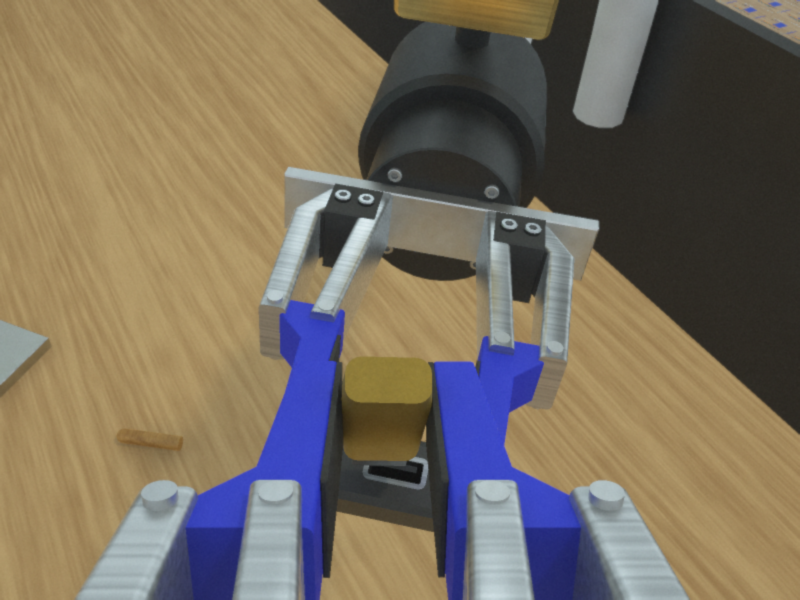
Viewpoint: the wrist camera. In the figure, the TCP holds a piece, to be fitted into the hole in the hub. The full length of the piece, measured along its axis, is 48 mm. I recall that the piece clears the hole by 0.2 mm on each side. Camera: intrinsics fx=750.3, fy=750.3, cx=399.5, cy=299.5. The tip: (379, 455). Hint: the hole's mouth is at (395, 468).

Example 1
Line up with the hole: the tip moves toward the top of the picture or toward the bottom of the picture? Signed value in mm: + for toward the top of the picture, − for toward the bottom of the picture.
-1.0
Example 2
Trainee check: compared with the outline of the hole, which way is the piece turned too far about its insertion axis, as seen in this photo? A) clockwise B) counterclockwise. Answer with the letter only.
B
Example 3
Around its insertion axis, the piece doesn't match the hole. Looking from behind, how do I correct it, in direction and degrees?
Clockwise by 11.4°
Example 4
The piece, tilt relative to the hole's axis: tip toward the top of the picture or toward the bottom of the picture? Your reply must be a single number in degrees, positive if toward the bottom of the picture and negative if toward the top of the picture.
0.1
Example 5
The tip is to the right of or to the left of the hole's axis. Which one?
Left
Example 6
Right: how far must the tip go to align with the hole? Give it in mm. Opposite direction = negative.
3.9
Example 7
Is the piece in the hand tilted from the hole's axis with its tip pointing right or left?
Left
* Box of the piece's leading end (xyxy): [352, 445, 406, 466]
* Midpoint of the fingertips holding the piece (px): (384, 402)
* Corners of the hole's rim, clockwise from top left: (371, 453), (424, 463), (420, 484), (367, 473)
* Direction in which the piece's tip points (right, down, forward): [-0.06, 0.45, 0.89]
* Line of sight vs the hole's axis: 14.0°
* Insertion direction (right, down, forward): [-0.03, 0.45, 0.89]
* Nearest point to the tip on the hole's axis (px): (396, 460)
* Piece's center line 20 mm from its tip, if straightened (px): (379, 429)
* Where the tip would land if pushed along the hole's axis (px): (379, 464)
